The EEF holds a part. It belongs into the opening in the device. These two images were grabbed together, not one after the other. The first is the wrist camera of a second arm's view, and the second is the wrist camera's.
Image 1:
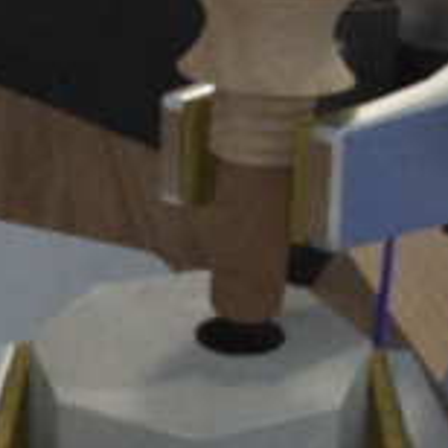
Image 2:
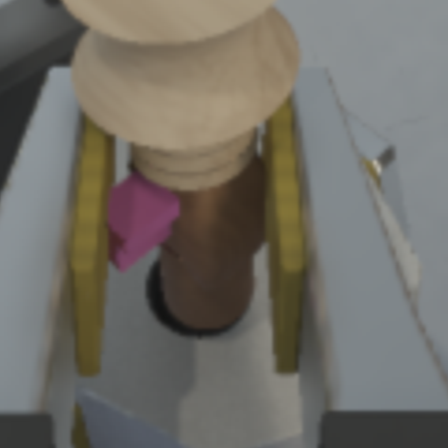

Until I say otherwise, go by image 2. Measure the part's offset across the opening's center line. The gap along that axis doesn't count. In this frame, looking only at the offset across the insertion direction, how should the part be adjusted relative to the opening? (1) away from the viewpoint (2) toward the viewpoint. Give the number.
1
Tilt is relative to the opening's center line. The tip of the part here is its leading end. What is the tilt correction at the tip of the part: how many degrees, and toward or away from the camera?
2° away from the camera
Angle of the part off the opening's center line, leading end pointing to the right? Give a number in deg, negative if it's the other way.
5
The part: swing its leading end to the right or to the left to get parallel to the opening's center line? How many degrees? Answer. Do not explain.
left, 5 deg
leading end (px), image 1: [245, 304]
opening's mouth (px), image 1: [240, 334]
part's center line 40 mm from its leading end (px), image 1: [269, 32]
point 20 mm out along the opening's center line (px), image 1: [244, 197]
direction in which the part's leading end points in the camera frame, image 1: [-0.07, 0.97, 0.23]
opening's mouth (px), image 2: [199, 286]
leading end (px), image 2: [209, 288]
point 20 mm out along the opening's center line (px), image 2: [200, 166]
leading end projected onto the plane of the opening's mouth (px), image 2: [209, 306]
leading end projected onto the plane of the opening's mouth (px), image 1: [244, 325]
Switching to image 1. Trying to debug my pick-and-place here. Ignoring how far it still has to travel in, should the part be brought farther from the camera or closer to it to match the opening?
Closer
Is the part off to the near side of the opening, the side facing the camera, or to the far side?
far
